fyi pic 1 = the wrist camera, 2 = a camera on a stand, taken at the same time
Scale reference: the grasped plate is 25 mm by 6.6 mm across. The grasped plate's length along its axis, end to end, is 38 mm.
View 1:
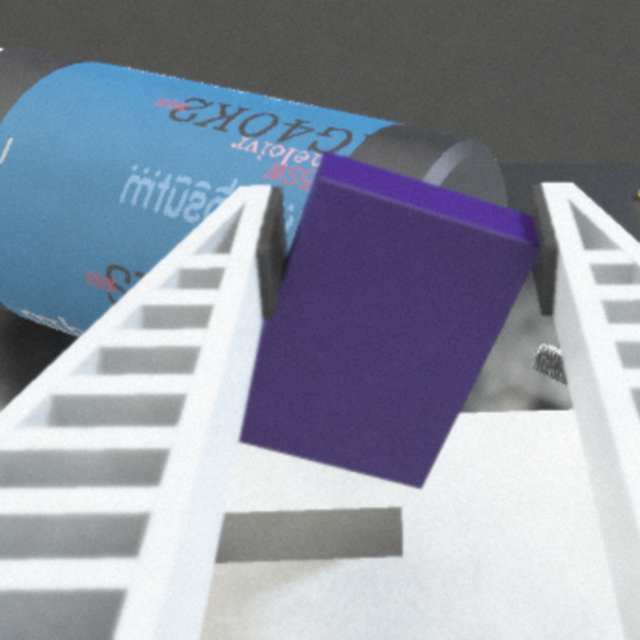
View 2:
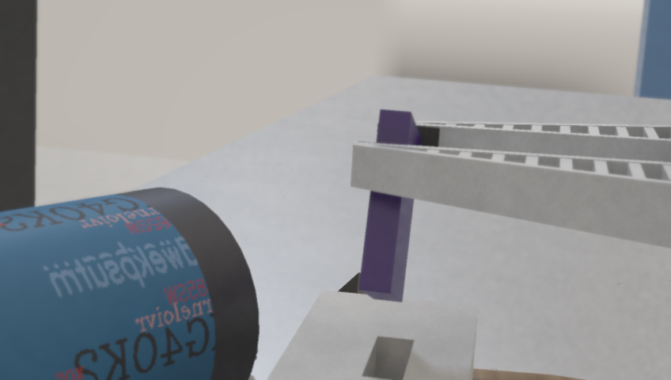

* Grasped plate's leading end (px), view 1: [327, 447]
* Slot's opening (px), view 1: [299, 534]
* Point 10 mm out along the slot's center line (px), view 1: [294, 476]
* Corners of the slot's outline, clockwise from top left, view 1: [199, 513], [401, 506], [403, 556], [189, 564]
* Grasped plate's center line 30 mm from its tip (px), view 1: [407, 256]
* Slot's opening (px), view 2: [389, 357]
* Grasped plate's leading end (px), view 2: [381, 296]
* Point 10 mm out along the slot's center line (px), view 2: [392, 311]
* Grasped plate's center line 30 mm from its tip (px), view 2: [397, 159]
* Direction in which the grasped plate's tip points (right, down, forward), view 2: [-0.12, 0.98, -0.15]
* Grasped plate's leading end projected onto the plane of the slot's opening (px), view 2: [377, 349]
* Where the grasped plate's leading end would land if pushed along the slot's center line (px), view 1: [331, 515]
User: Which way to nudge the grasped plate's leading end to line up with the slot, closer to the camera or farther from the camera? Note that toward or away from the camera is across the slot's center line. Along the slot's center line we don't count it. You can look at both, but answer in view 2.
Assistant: Closer
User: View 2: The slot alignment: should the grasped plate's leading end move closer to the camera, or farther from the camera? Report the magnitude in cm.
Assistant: Closer, 0.43 cm
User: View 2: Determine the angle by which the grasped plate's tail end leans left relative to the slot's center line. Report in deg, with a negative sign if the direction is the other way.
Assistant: -3
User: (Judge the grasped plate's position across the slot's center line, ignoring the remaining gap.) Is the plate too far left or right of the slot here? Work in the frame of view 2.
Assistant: left
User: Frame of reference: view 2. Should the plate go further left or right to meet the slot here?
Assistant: right
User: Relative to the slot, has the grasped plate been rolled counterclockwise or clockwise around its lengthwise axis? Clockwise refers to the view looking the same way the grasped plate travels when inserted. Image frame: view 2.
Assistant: Clockwise
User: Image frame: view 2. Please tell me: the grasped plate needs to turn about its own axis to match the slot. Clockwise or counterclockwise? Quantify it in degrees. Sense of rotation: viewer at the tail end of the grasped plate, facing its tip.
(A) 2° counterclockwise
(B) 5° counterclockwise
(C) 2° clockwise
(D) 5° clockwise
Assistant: A
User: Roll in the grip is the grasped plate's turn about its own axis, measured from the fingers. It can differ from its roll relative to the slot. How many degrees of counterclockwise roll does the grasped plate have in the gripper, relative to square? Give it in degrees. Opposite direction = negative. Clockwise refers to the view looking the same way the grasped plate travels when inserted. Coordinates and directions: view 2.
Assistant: 0
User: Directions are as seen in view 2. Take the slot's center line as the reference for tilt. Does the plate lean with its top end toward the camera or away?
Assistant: away
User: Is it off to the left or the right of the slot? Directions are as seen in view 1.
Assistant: right
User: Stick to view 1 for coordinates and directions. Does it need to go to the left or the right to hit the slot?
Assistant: left
